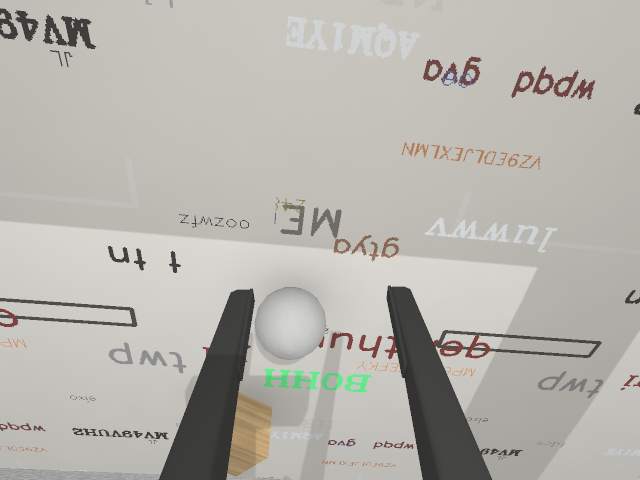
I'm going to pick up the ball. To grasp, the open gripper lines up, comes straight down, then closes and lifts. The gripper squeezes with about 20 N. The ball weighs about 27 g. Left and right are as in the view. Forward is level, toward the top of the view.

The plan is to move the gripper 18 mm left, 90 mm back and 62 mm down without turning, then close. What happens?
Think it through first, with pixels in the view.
Open fingertips: (250, 329) and (330, 327)
Their height above the table: 26 mm
Way in: clear.
The fingers overlap it by 18 mm from their tips.
Width at the pads: 42 mm
Once gripped, the pads press on it about 10° from head-on.
Weight: about 27 g
Center of mass: (290, 322), 0 mm horizontally from the middle of where it's gripped
The pads can hold that.
Answer: It's held firmly, and lifts cleanly.
